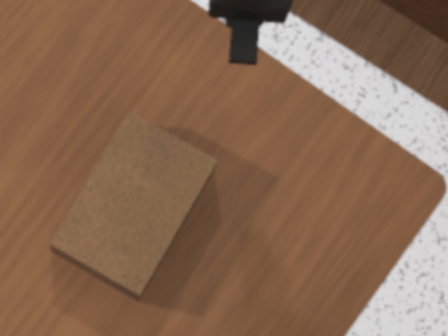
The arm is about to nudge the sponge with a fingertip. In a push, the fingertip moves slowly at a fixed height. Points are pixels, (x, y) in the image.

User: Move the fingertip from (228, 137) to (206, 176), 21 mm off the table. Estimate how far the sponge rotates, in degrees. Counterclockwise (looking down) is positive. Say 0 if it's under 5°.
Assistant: -10
